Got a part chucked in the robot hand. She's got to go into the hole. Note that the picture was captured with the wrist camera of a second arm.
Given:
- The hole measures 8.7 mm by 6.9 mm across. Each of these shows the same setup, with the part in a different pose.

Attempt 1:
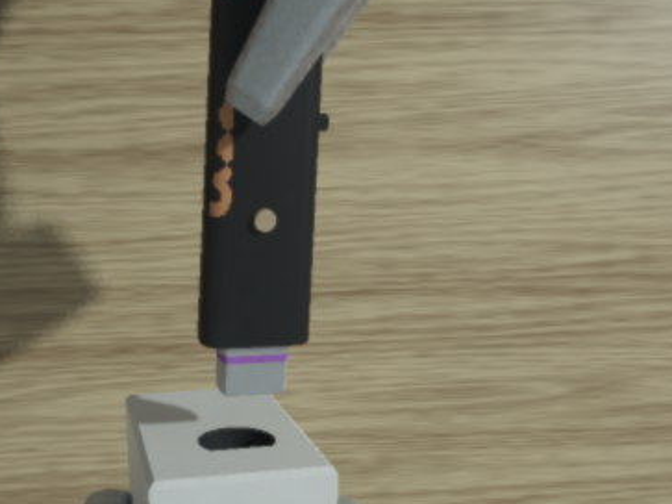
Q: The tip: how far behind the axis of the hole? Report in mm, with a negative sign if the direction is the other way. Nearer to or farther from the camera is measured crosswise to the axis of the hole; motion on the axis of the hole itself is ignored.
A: 0.8
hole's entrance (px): (236, 439)

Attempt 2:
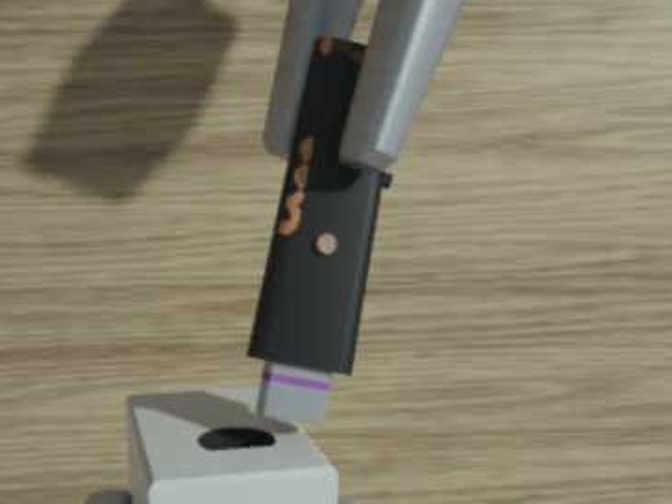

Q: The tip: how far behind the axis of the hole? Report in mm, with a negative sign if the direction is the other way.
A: 1.4
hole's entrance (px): (236, 439)

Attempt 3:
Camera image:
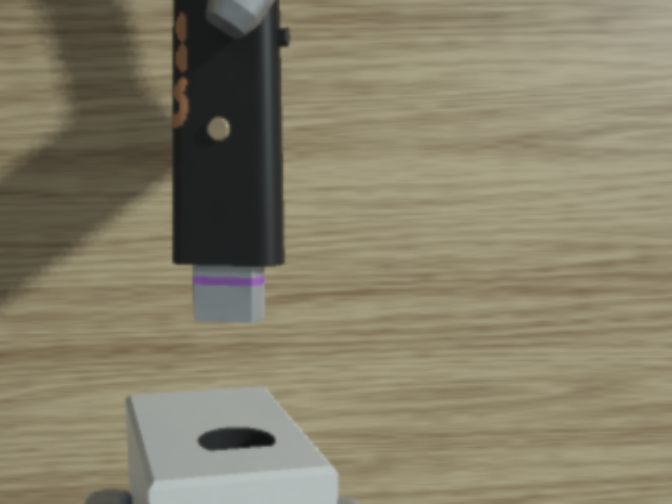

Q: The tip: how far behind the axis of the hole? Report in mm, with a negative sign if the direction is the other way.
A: 1.2
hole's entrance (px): (236, 439)

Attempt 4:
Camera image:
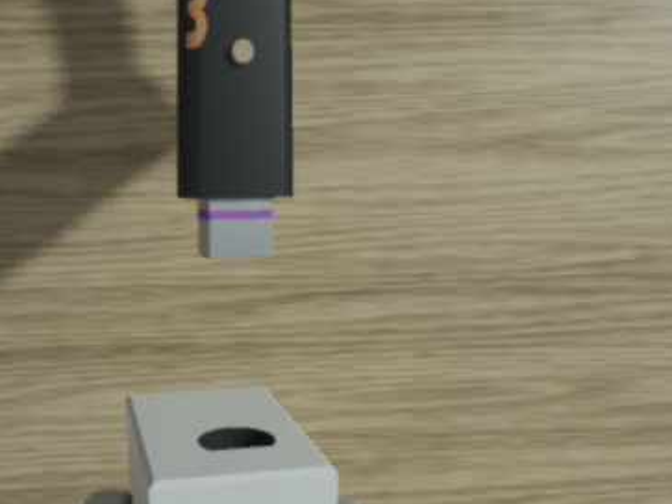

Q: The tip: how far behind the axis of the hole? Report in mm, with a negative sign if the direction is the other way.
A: 0.0
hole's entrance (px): (236, 439)

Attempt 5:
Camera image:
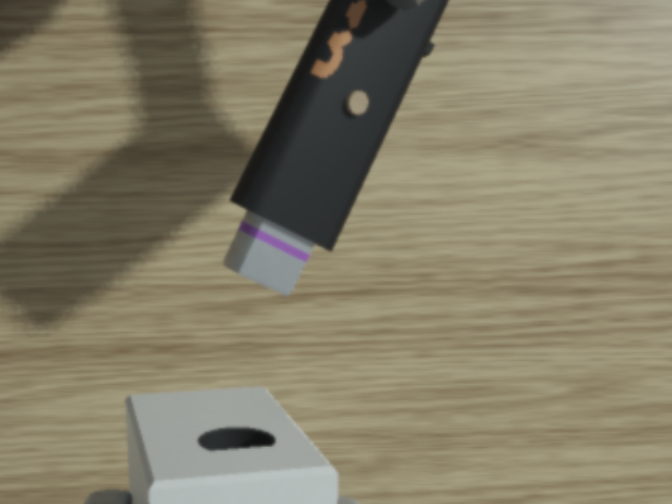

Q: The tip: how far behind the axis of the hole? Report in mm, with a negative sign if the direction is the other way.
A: -2.2
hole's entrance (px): (236, 439)

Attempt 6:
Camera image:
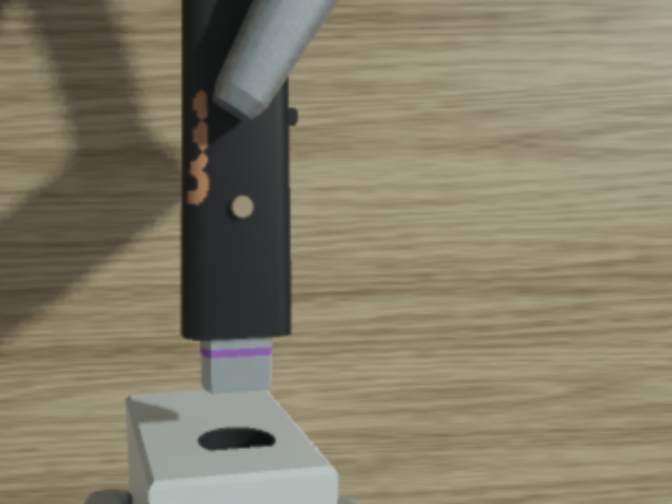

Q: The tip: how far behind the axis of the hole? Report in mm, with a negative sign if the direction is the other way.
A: 0.0
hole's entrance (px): (236, 439)

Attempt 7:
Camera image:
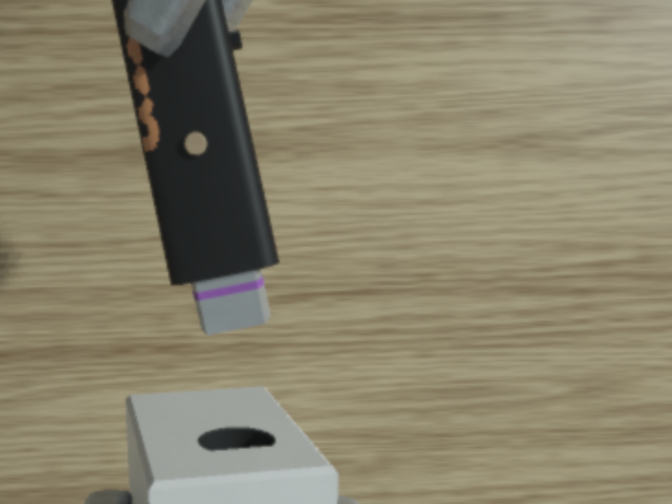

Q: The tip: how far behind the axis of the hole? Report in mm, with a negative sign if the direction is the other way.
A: 1.8
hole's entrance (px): (236, 439)
